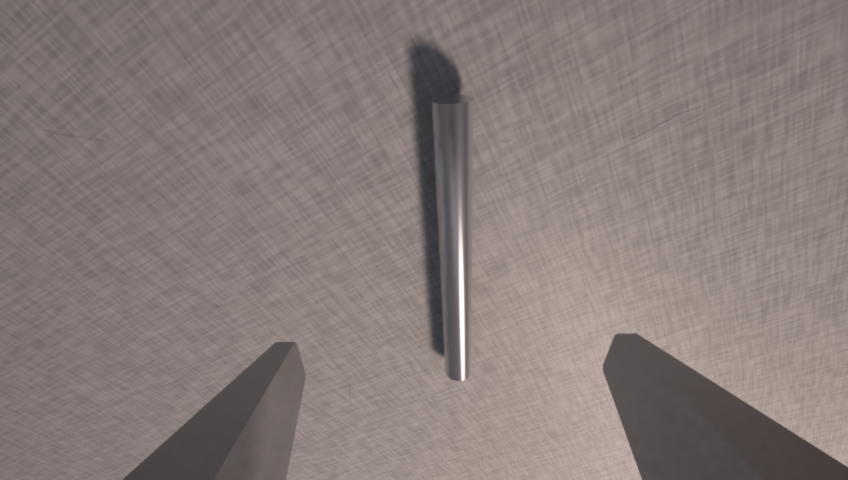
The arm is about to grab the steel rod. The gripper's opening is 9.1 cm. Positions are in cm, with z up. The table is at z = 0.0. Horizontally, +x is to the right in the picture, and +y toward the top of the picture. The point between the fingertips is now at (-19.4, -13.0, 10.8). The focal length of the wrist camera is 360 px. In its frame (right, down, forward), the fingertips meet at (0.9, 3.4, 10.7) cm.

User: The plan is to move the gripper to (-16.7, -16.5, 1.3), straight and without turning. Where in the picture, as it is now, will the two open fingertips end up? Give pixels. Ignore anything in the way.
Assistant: (404, 262) and (563, 259)

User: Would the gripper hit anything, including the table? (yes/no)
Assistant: no

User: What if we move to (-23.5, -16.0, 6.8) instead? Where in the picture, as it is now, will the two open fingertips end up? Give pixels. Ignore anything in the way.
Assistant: (243, 332) and (454, 327)

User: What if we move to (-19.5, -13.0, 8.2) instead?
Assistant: (319, 299) and (575, 293)

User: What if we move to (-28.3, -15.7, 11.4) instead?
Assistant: (29, 436) and (318, 428)

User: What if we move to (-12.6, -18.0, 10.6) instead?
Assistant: (510, 438) and (749, 432)

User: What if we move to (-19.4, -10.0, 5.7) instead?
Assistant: (323, 191) and (568, 187)

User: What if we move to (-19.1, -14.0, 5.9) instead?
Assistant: (344, 279) and (557, 274)

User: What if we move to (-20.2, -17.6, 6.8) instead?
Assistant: (325, 355) and (525, 350)

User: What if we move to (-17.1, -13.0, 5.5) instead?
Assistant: (391, 255) and (607, 251)
